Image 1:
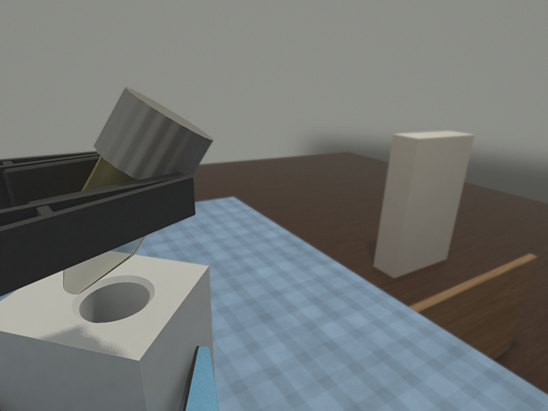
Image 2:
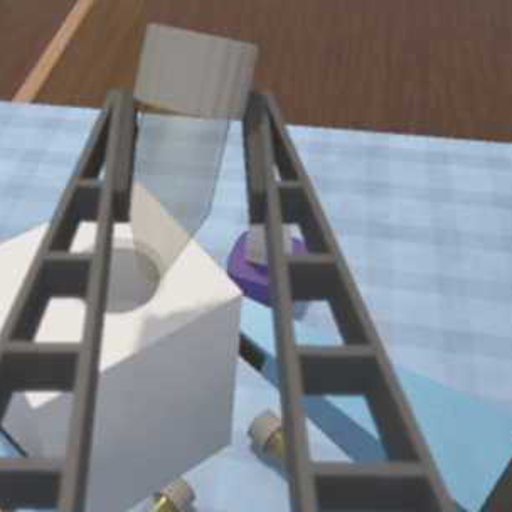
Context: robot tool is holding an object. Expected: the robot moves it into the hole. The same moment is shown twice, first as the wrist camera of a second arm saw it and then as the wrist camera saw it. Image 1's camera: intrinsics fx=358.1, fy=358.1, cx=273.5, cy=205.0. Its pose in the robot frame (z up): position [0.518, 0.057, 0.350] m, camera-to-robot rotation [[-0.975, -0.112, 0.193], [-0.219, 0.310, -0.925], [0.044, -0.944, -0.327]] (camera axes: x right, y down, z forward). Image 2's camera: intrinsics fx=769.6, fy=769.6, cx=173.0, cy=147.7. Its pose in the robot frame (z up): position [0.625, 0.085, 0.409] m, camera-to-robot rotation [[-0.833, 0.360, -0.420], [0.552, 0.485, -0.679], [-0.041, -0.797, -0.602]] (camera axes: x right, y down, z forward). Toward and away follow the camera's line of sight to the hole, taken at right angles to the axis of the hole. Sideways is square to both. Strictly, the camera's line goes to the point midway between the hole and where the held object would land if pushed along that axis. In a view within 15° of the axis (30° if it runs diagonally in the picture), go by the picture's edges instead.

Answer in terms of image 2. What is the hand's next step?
Swing the object's back end 15° left and 30° towards the camera, pivoting on its tip. Move the object 6.7 mm left and 11.6 mm away from the camera. Then slide it straight in.
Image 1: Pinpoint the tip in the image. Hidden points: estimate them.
(72, 288)
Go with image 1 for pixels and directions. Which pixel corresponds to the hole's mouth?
(114, 296)
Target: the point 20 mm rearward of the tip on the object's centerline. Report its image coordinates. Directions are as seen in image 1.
(113, 216)
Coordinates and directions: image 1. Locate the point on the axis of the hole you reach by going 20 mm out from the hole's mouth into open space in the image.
(103, 231)
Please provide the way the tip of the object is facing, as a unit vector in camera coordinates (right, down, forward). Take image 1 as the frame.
[-0.53, 0.83, 0.14]
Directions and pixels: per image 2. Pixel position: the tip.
(151, 277)
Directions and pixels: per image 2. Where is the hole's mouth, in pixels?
(116, 274)
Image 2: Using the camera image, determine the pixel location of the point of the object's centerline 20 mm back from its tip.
(173, 174)
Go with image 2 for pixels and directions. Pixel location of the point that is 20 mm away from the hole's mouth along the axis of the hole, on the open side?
(111, 205)
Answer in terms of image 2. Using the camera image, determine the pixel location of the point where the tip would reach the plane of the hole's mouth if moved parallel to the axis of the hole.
(153, 317)
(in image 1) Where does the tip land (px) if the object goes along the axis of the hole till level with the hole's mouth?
(81, 330)
